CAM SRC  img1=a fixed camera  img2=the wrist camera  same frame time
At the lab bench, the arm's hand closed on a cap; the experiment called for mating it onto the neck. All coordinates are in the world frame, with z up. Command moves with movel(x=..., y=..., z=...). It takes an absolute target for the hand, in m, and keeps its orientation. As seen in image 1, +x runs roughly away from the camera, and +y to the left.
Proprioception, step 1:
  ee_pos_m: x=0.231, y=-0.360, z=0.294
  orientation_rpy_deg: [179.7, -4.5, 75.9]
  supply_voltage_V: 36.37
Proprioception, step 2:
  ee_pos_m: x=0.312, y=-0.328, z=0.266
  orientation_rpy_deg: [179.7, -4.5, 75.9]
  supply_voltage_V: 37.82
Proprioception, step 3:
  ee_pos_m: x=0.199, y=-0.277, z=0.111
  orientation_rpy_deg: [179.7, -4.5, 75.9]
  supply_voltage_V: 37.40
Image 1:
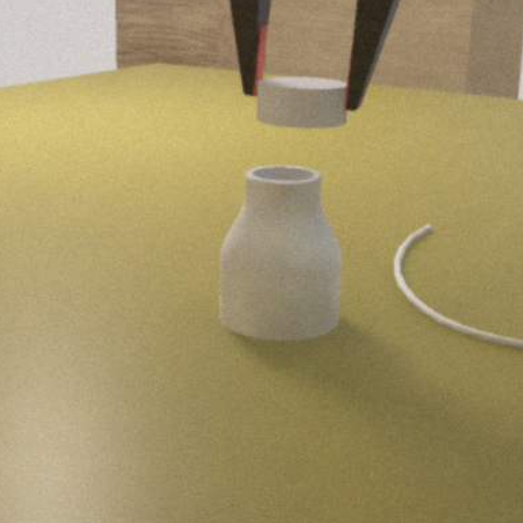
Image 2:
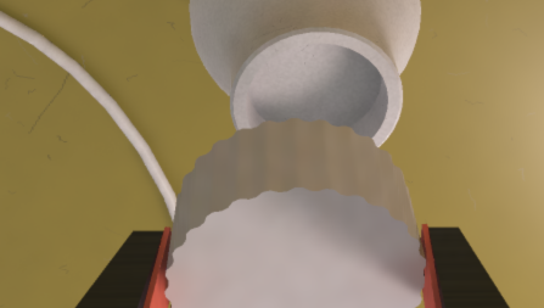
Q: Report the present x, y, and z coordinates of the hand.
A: x=0.199, y=-0.277, z=0.111
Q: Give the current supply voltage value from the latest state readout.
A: 37.40 V
